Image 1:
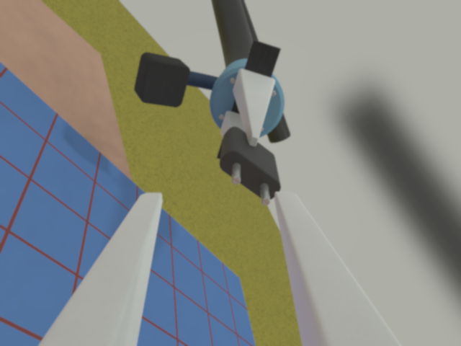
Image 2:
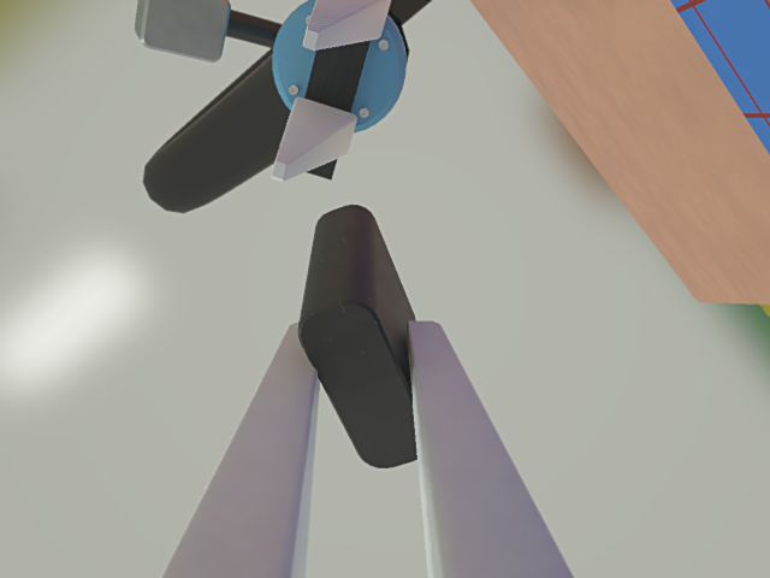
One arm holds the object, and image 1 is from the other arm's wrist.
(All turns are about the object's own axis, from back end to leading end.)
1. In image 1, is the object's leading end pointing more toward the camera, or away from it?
Toward

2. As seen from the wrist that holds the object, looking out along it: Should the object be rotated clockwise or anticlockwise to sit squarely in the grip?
Clockwise

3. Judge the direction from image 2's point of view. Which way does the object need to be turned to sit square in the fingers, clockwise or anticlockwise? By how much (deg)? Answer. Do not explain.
20.9° clockwise

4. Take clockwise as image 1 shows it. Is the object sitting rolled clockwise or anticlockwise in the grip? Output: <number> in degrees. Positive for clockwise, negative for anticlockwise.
+20.9
